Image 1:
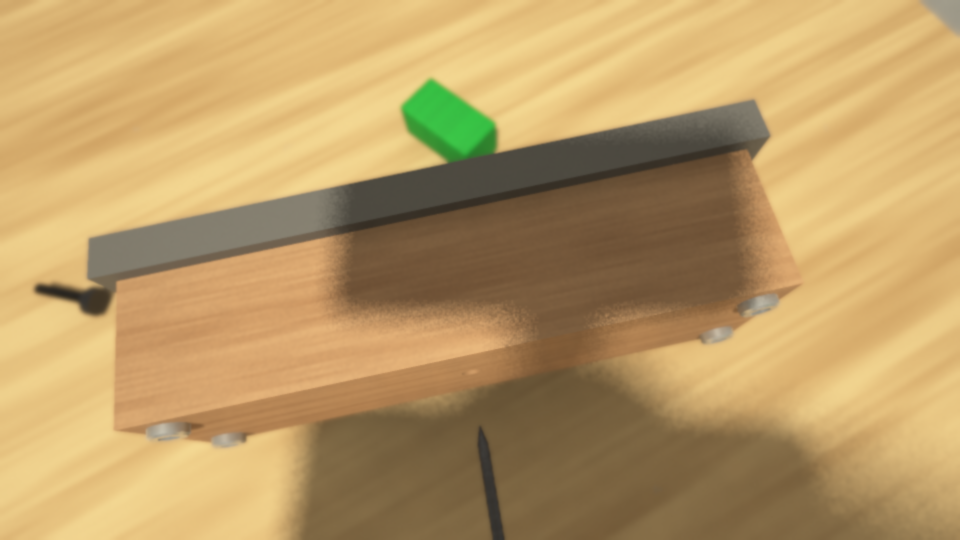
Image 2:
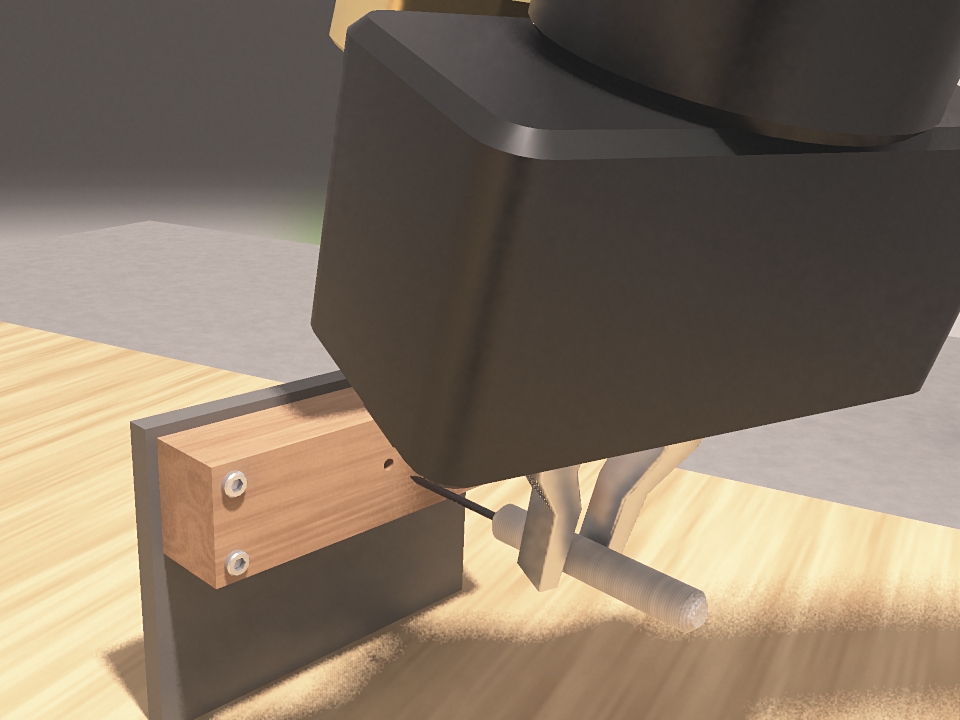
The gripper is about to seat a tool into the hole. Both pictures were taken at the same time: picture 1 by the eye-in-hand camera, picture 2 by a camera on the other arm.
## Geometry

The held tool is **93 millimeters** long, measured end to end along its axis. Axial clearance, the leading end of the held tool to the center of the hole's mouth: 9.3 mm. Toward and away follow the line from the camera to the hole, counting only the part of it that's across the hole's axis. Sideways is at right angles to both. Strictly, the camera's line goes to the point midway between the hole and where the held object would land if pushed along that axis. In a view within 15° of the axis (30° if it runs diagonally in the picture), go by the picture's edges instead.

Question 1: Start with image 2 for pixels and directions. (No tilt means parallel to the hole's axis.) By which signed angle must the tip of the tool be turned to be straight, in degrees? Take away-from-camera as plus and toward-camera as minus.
-2°

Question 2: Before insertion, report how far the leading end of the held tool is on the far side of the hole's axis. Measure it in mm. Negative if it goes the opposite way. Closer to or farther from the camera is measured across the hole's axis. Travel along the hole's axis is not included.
0

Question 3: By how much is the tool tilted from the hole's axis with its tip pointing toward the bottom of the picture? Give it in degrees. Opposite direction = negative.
-1

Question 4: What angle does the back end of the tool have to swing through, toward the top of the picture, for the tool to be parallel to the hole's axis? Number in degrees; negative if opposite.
+1
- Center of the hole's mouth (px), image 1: (471, 372)
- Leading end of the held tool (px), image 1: (479, 425)
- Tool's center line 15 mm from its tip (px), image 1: (495, 518)
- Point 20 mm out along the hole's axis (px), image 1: (495, 489)
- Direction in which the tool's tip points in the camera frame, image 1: [-0.17, -0.92, 0.35]
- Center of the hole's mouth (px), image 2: (388, 464)
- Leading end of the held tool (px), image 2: (410, 476)
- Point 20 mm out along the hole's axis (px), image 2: (439, 487)
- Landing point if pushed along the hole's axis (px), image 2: (387, 466)
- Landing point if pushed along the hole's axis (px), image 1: (469, 372)

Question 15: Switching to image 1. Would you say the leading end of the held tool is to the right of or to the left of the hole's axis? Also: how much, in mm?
0 mm
